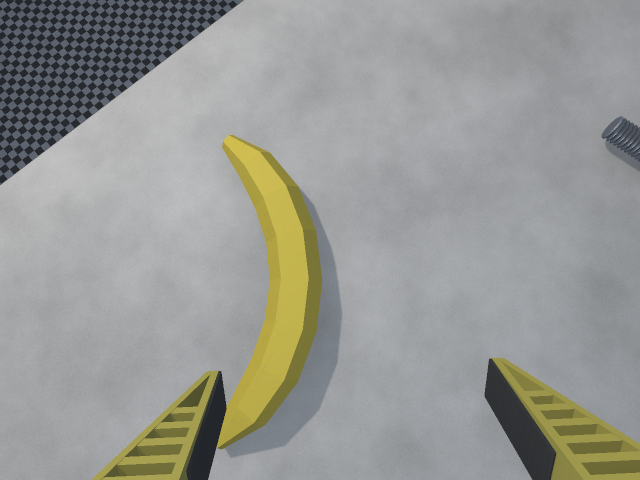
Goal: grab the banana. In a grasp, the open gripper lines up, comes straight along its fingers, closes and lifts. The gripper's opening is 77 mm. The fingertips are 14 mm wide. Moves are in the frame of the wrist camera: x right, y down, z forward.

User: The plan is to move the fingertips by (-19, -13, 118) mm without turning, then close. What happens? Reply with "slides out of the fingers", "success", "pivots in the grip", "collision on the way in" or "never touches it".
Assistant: success

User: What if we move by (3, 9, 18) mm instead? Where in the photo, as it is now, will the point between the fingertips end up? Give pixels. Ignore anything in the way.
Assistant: (359, 392)

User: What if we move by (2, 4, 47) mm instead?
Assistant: (351, 353)

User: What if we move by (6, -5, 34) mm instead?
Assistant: (363, 338)

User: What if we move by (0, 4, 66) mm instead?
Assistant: (342, 340)
